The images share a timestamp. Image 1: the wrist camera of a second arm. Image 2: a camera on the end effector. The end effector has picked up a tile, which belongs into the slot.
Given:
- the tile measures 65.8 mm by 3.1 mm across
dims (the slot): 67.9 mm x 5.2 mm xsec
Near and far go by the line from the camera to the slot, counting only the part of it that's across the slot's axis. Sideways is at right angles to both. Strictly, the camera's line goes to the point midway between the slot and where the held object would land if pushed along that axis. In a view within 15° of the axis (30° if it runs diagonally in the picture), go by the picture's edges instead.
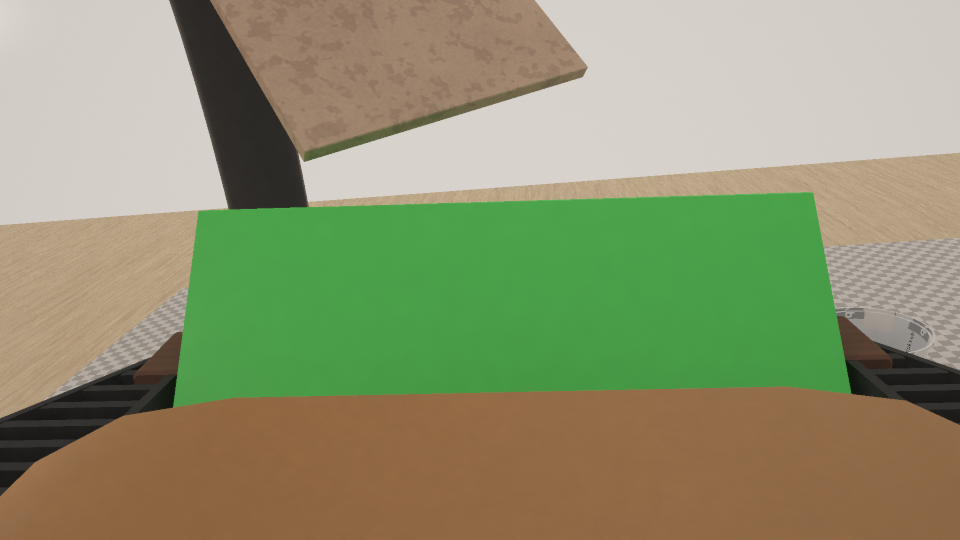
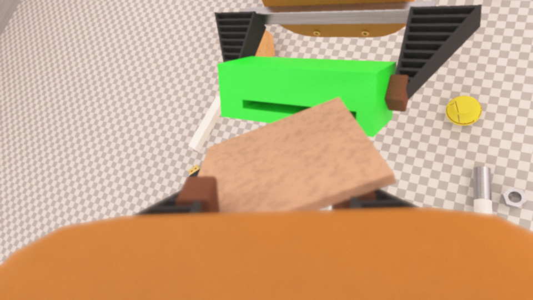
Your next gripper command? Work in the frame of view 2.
Tilt the tile's back end 16° up in the image and 26° away from the camera, pivoting on its leading end. Roll it 20° clockwise, as seen from its back end. Shift the tile 2 mm up in the image and 3 mm away from the camera. Then guide it straight in.

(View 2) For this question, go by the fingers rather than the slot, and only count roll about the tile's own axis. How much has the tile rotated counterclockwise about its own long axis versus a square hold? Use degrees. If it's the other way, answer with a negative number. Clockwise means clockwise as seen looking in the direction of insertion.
20
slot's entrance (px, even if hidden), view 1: (481, 251)
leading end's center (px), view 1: (460, 110)
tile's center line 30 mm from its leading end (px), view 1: (388, 7)
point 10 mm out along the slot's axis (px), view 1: (480, 201)
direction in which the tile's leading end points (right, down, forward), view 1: [0.51, 0.80, -0.32]
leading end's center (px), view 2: (273, 125)
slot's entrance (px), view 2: (294, 109)
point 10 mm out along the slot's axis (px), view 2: (286, 114)
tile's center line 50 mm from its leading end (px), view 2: (275, 168)
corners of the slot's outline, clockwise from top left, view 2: (242, 99), (356, 111), (356, 121), (242, 108)
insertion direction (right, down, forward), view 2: [0.51, -0.30, 0.80]
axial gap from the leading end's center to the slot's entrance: 30 mm
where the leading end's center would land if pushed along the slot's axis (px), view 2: (301, 110)
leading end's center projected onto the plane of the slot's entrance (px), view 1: (461, 252)

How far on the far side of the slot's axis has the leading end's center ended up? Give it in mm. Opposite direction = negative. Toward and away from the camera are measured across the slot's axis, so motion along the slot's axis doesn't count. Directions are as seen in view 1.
0
